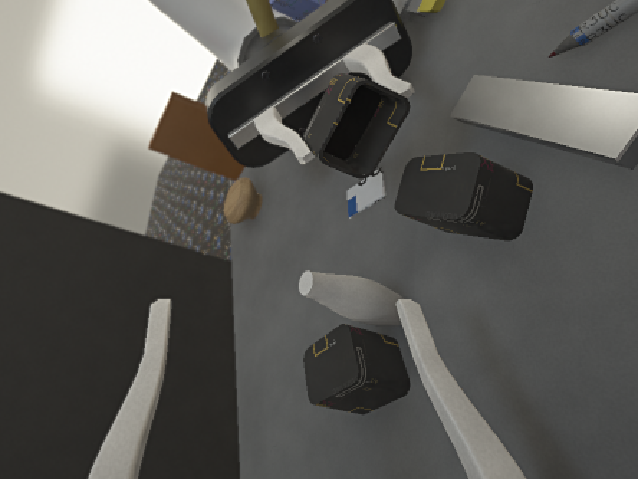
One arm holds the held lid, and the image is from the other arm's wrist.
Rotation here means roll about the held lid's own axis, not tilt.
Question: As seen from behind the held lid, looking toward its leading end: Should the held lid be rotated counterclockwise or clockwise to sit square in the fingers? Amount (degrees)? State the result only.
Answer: 31° counterclockwise
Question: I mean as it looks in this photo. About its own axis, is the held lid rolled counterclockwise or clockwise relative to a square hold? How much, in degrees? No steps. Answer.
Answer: 31° counterclockwise
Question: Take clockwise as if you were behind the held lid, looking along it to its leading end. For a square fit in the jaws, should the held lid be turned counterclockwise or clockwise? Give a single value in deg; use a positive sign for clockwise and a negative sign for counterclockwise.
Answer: -31
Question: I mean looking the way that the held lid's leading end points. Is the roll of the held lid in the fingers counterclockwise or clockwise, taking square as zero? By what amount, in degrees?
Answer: 31° clockwise
